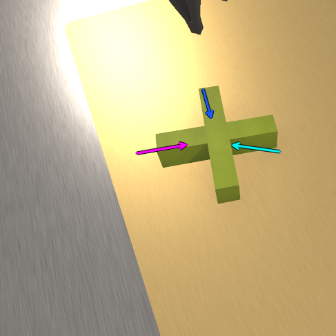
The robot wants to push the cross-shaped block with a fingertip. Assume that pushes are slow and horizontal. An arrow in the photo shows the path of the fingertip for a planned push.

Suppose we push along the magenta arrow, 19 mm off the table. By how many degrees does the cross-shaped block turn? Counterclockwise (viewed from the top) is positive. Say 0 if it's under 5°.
0
